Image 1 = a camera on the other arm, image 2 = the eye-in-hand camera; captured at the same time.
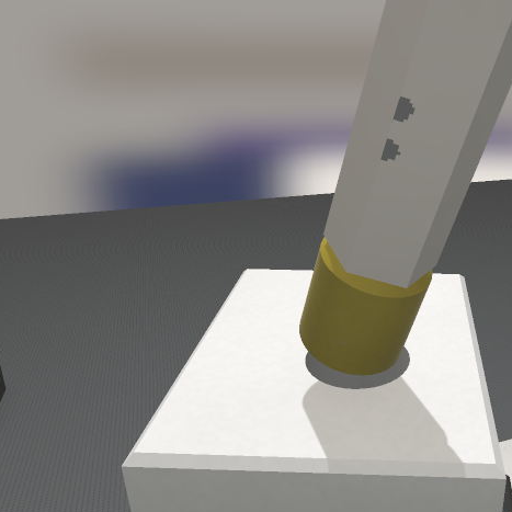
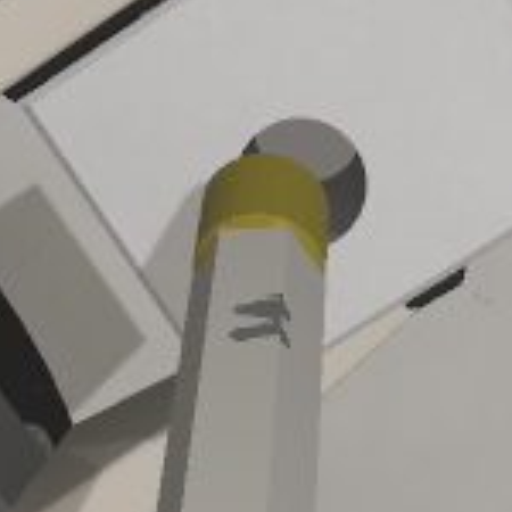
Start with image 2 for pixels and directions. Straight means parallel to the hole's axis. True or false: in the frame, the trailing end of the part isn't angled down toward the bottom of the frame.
False

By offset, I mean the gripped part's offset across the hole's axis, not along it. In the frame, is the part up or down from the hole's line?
It's down from the line in the frame.

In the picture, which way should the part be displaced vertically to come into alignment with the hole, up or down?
Up

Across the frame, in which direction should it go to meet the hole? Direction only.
right

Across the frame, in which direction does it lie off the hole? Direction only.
left
